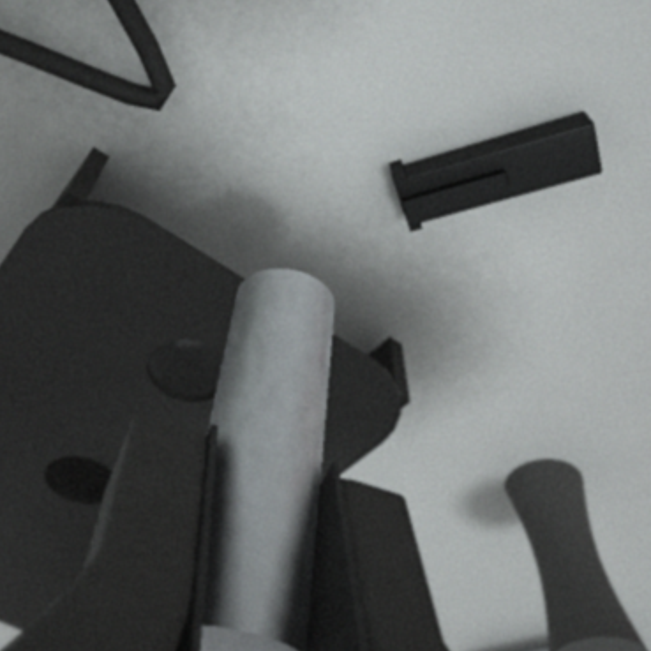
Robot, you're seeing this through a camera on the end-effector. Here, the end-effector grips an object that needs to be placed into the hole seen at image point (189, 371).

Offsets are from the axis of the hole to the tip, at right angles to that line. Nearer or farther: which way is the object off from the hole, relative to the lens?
Nearer
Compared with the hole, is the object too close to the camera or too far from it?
Too close
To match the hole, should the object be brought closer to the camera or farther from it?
Farther
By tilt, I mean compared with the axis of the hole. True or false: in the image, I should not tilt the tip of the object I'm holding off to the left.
False
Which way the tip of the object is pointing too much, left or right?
It points too much to the right.
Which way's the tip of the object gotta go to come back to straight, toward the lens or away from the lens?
Away
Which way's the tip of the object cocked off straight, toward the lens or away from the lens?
Toward
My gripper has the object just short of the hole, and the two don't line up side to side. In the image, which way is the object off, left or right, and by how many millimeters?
Right, 12.4 mm
